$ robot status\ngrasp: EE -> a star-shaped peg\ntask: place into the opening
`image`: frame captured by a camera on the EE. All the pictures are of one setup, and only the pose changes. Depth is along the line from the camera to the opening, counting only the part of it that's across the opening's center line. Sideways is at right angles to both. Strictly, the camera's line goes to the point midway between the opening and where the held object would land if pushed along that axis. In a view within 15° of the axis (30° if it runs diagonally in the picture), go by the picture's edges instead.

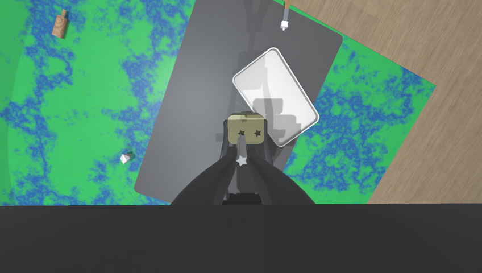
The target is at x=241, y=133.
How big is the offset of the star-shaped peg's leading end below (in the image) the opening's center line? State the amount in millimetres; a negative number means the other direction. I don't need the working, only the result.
0.0
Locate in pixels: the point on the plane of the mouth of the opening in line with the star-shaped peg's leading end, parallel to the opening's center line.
x=241, y=133
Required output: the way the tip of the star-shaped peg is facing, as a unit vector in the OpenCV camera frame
[0.01, -0.20, 0.98]

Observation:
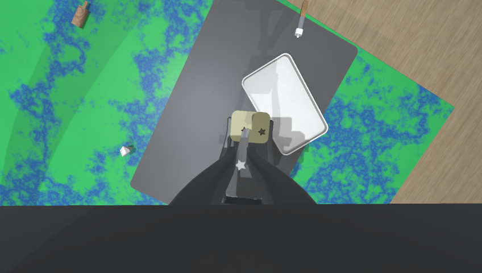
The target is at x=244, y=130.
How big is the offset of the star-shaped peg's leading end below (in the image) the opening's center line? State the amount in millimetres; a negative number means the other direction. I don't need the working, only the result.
-0.4
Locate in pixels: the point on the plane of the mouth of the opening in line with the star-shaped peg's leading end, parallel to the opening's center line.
x=246, y=130
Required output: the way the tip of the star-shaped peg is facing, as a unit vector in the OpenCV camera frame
[0.09, -0.32, 0.94]

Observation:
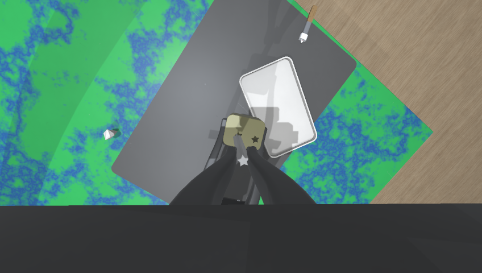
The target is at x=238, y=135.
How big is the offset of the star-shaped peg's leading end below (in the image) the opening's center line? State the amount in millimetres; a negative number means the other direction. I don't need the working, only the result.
-0.6
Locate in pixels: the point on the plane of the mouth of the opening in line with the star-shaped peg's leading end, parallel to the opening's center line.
x=237, y=135
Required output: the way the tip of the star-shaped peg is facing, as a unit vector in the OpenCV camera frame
[-0.06, -0.21, 0.98]

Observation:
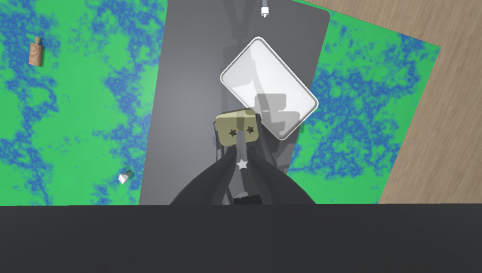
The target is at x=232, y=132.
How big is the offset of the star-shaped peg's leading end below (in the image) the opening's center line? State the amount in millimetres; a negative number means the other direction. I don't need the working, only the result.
-1.2
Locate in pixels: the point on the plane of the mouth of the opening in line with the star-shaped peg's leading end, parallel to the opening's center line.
x=240, y=131
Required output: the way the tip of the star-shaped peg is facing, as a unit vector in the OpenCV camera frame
[0.00, -0.30, 0.95]

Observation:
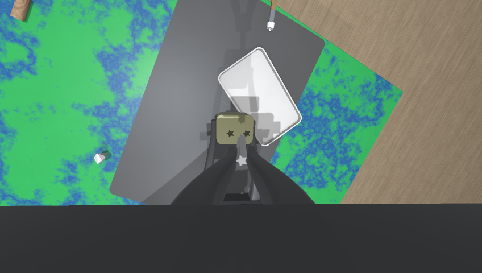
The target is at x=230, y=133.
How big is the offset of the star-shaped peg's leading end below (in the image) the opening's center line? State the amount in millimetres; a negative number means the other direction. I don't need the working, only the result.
0.2
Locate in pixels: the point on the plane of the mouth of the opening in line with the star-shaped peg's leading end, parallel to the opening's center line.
x=239, y=133
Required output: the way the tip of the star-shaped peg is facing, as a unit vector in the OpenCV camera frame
[0.01, -0.20, 0.98]

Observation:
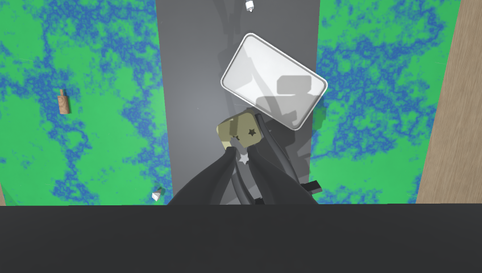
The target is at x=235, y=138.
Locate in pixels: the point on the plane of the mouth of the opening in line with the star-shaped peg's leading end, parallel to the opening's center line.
x=234, y=138
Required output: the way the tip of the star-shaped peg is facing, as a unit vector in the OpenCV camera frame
[-0.12, -0.15, 0.98]

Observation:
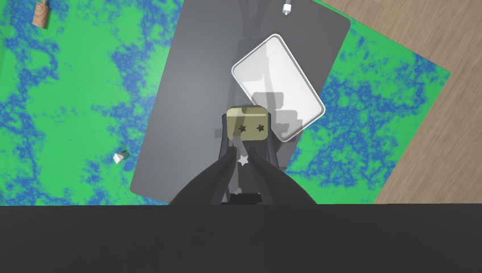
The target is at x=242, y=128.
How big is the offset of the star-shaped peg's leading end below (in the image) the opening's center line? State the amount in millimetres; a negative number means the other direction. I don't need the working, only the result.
9.9
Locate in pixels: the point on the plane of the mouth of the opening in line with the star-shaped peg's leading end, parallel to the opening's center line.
x=236, y=137
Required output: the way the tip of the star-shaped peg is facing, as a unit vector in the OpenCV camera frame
[-0.07, -0.19, 0.98]

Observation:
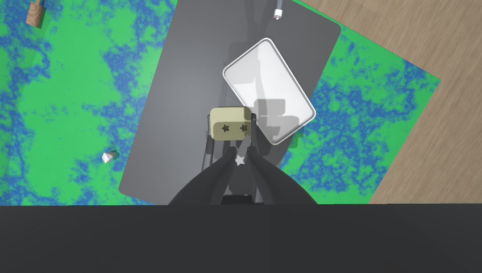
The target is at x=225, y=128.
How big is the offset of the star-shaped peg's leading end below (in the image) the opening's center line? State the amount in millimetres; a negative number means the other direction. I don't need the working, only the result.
9.9
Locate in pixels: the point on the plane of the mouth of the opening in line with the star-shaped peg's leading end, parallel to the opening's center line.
x=248, y=137
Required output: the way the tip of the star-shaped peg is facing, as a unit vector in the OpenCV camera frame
[0.13, -0.19, 0.97]
